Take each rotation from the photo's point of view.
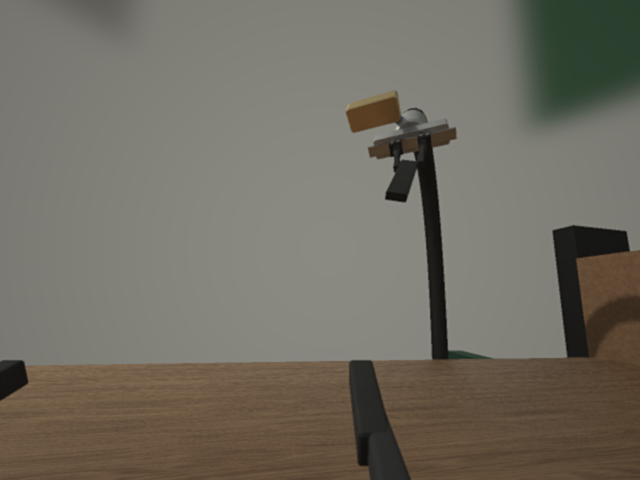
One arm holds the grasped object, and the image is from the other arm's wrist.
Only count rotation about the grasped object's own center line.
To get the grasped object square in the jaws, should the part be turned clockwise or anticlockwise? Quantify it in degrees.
17 degrees anticlockwise
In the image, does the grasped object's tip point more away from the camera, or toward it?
toward
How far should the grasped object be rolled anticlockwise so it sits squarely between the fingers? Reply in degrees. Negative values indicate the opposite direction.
17
